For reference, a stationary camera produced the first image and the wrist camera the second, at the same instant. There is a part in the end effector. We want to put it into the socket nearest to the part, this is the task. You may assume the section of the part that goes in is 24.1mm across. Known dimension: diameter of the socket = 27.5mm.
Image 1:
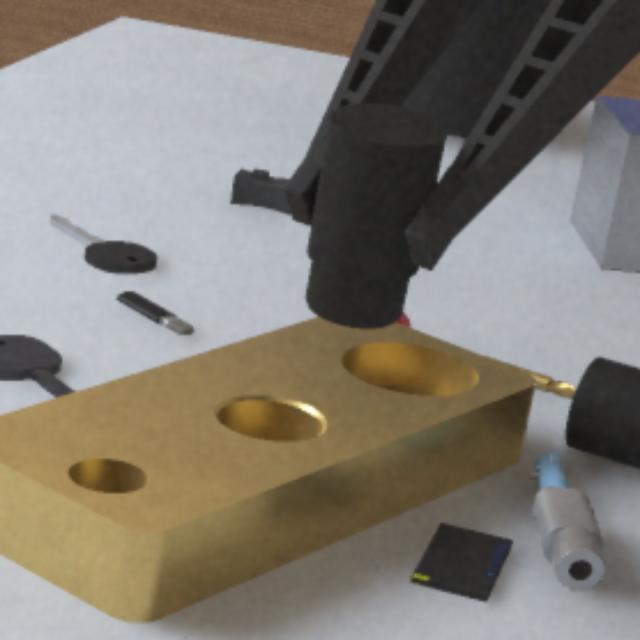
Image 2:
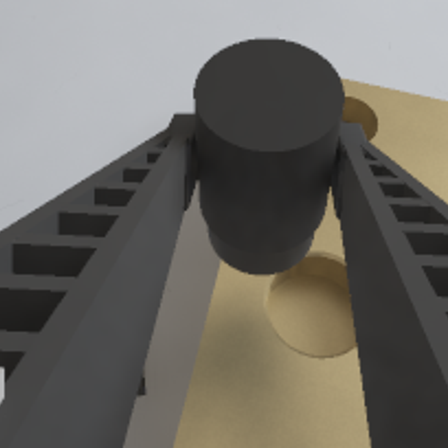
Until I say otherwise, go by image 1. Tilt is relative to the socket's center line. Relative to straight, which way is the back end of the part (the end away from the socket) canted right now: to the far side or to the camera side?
Camera side
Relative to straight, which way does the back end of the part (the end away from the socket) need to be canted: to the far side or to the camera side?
Far side
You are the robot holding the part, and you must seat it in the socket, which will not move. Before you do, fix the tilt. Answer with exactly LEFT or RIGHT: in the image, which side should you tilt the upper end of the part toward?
LEFT
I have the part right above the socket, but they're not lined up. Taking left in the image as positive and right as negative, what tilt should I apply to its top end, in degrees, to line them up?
2°
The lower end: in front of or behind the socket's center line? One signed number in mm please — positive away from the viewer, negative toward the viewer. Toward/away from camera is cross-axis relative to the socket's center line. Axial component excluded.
-9.4
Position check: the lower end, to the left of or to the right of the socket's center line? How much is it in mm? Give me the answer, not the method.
right, 16.2 mm
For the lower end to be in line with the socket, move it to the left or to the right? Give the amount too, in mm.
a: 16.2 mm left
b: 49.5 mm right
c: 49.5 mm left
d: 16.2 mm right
a
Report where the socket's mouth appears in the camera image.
[270, 417]
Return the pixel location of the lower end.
[353, 308]
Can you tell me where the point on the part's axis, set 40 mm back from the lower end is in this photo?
[383, 154]
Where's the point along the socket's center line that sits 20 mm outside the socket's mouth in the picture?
[281, 346]
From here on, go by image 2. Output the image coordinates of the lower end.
[261, 229]
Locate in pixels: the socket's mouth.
[319, 302]
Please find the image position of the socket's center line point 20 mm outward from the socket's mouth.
[331, 270]
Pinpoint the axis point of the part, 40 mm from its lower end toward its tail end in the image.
[267, 117]
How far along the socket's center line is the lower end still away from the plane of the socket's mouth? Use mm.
36.1 mm
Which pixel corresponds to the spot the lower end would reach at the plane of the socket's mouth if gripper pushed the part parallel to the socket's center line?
[248, 293]
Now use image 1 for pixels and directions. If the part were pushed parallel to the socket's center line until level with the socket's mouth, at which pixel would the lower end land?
[331, 441]
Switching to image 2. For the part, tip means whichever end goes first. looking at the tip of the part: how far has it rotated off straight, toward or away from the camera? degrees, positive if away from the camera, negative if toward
-3°
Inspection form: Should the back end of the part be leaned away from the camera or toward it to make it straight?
The back end should be leaned 3° toward the camera.
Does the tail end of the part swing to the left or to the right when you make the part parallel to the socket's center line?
right
